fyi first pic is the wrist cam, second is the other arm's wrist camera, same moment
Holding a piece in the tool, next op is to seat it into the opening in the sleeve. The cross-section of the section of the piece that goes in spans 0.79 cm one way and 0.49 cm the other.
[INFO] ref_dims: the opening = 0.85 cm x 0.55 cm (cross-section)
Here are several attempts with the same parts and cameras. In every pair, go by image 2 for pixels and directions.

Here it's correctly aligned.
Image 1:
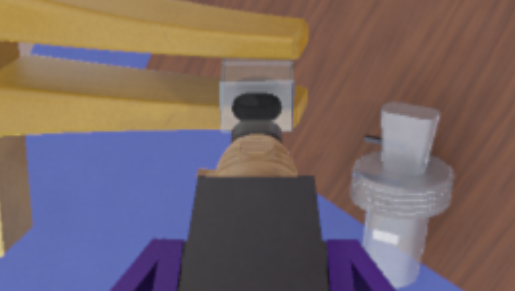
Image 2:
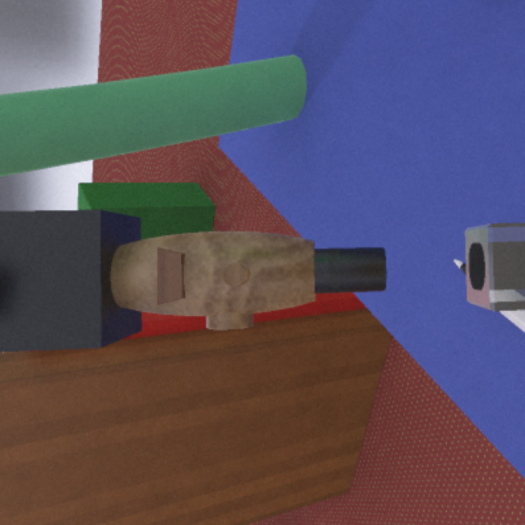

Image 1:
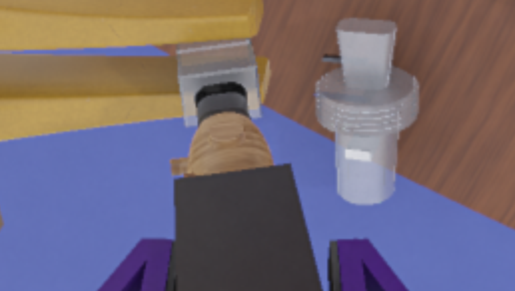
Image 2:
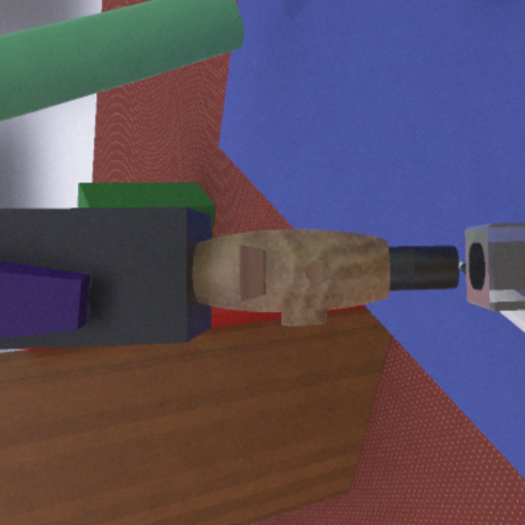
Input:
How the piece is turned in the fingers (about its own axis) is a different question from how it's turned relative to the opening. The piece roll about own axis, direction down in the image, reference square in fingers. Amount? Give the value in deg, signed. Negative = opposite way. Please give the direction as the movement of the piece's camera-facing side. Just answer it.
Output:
-6

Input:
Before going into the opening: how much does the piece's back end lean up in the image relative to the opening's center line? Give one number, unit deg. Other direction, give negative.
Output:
0

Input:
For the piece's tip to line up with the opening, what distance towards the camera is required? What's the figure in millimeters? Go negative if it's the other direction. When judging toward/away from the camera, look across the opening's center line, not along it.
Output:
0

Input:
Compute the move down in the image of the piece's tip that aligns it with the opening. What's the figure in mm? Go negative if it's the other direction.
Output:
0
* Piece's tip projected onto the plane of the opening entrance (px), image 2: (476, 266)
